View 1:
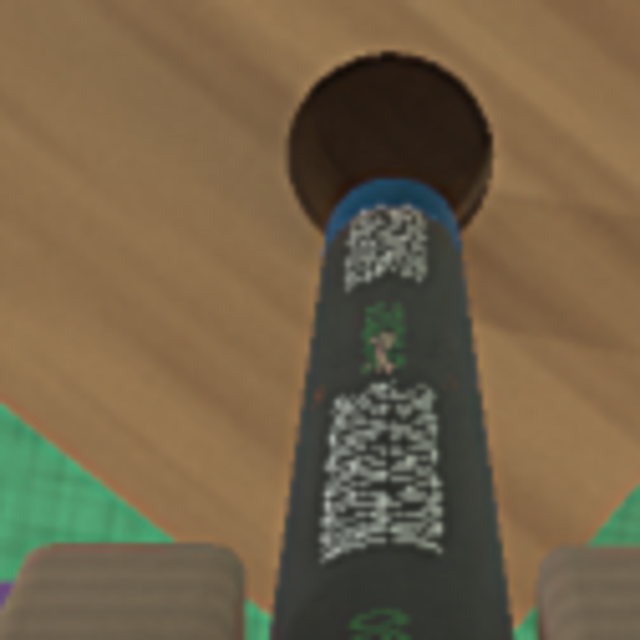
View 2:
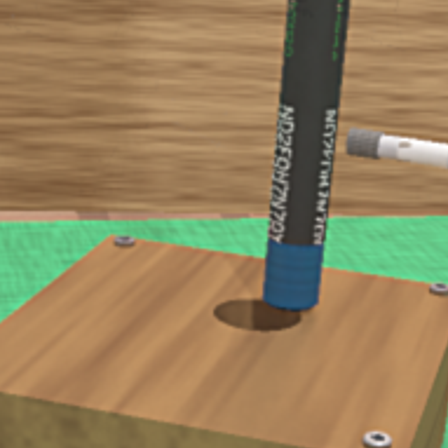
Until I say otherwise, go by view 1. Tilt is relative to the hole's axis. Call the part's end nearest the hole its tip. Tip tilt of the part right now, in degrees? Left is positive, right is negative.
+2°
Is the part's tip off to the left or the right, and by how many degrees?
The left, 2°
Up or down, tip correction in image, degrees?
Down 2°
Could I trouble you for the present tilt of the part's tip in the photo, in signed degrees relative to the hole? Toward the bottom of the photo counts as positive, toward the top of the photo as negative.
-2°
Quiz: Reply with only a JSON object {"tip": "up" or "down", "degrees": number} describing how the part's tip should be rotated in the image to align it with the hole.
{"tip": "down", "degrees": 2}
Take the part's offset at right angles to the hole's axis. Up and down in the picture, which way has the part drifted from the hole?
Down
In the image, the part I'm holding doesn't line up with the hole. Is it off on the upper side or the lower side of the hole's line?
lower
